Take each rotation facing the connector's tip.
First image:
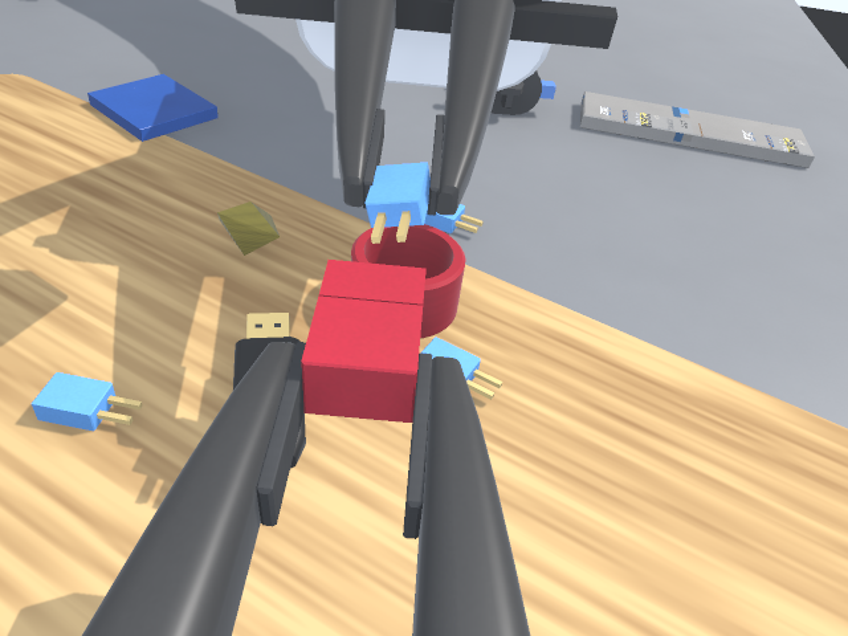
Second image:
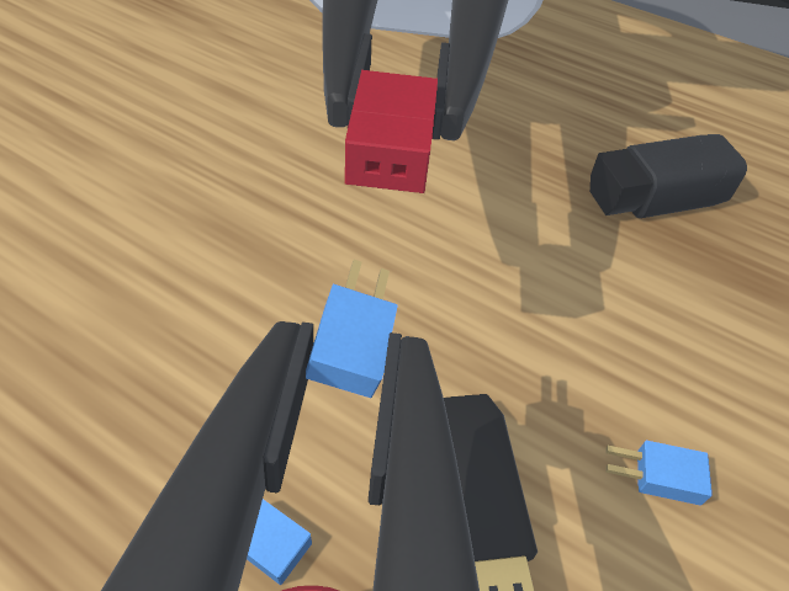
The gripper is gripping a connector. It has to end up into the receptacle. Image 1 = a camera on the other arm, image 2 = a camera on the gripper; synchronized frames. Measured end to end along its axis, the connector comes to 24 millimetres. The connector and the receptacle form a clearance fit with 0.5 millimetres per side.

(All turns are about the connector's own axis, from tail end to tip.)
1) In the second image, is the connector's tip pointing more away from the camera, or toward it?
Away
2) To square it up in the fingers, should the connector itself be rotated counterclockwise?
No
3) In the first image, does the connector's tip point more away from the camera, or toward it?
Toward
